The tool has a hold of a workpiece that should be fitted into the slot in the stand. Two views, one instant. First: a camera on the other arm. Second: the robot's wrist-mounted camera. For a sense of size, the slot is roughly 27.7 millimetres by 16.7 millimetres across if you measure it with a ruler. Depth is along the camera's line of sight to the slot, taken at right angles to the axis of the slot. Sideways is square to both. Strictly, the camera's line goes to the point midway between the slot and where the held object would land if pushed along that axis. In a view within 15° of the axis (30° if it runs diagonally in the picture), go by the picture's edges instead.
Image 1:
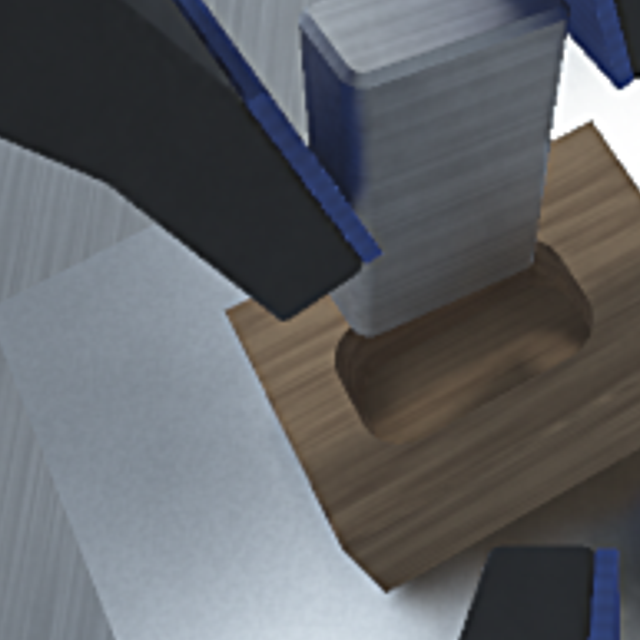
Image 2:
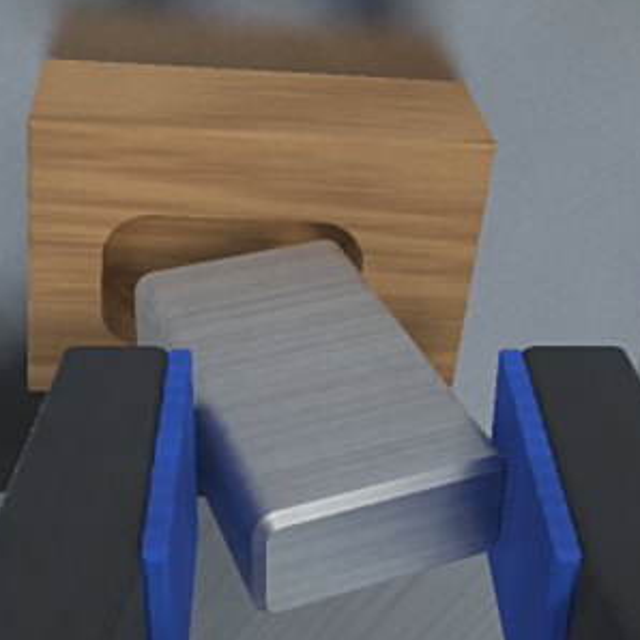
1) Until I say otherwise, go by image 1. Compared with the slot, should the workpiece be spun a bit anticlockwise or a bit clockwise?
clockwise
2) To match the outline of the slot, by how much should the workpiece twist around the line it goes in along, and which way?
Clockwise, 5°.
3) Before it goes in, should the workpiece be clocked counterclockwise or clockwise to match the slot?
clockwise
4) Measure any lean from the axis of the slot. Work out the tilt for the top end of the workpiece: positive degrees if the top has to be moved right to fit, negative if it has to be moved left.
-16°
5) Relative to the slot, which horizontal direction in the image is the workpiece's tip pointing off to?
Left
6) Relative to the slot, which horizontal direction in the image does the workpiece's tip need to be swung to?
Right
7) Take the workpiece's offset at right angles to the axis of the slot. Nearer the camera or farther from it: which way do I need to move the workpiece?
Nearer the camera.
